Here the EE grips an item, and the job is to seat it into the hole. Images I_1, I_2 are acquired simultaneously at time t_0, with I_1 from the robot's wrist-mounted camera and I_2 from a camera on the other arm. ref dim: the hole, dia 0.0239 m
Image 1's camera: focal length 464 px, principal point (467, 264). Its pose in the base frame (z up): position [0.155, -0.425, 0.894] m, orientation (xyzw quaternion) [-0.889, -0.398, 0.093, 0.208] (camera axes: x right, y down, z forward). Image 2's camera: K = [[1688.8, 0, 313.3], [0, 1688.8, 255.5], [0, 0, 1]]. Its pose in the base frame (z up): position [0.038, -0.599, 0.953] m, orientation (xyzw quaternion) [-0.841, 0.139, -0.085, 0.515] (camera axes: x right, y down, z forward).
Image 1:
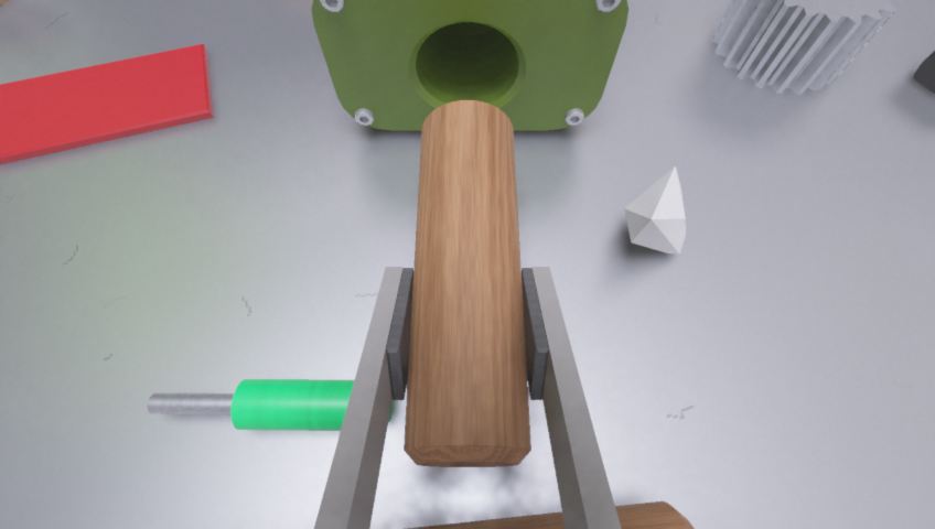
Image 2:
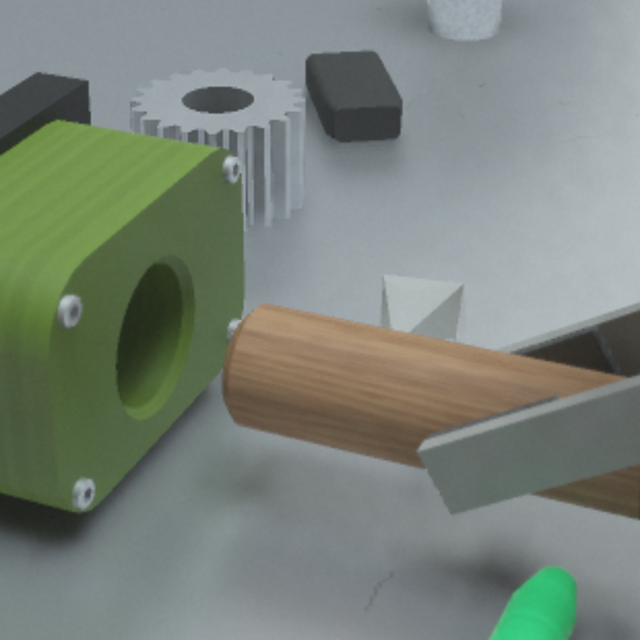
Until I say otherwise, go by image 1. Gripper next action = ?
It's lined up and straight, so push it straight in.
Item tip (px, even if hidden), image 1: (467, 127)
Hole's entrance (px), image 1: (467, 73)
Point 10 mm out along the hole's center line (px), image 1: (467, 105)
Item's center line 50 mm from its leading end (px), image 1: (467, 352)
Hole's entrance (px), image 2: (157, 337)
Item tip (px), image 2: (243, 362)
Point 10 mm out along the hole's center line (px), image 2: (213, 349)
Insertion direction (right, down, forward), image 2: [-0.92, -0.18, 0.35]
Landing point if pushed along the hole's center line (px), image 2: (157, 343)
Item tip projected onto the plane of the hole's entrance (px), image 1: (467, 77)
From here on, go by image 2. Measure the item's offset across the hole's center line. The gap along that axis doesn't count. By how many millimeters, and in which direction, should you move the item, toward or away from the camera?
0.6 mm toward the camera
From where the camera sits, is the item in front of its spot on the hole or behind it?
behind
